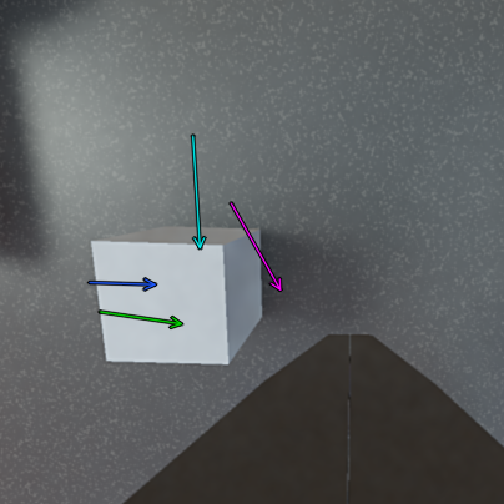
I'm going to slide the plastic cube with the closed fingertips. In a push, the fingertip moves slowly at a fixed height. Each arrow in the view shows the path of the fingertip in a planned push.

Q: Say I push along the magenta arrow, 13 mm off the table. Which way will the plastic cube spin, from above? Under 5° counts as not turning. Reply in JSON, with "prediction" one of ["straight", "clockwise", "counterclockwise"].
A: {"prediction": "clockwise"}
